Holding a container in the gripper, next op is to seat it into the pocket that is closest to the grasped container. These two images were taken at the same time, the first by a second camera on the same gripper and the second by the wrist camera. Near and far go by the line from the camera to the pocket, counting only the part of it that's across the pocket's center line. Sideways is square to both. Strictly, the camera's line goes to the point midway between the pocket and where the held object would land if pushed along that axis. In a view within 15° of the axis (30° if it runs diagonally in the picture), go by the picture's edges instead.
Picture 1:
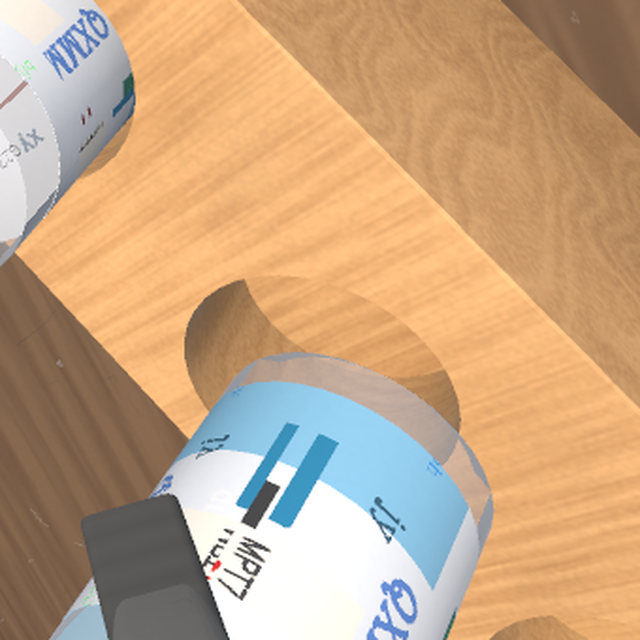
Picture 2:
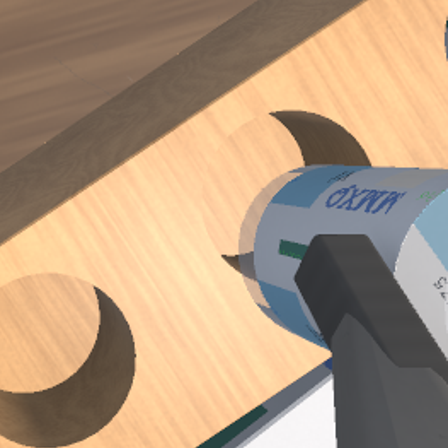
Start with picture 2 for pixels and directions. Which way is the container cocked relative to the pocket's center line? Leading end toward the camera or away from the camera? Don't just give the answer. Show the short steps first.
If it were straight, the container would be seen about 33° from end-on
It's seen about 31° from end-on
Its back end leans 33 - 31 = 2° toward the camera, so its leading end points away from the camera
Answer: away
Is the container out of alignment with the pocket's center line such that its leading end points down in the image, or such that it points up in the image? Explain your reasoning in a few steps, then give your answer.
Leading end at (316, 250)
20 mm back along its center line: (406, 271)
If it were straight, that would be at (406, 288)
The difference has a component of 15.8 px up in the image
At about 7.7 px/mm, that's 15.8 / 7.7 = 2.1 mm
Its back end leans asin(2.1 / 20) = 6° that way, so its leading end points down in the image
Answer: down
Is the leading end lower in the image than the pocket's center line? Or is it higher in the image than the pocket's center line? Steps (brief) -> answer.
Leading end at (316, 250), pocket at (289, 199)
Gap along the axis ≈ 8.3 mm
Pushed straight in, it lands at (287, 237)
Its miss has a component of 37.2 px down in the image
Scale that way ≈ 5.94 px/mm
Offset = 37.2 / 5.94 = 6.3 mm
Answer: lower
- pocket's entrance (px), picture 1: (312, 386)
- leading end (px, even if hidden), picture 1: (355, 448)
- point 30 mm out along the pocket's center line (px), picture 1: (224, 588)
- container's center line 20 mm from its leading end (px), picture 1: (277, 589)
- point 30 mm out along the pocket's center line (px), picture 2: (419, 241)
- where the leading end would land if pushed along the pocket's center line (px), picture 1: (374, 397)
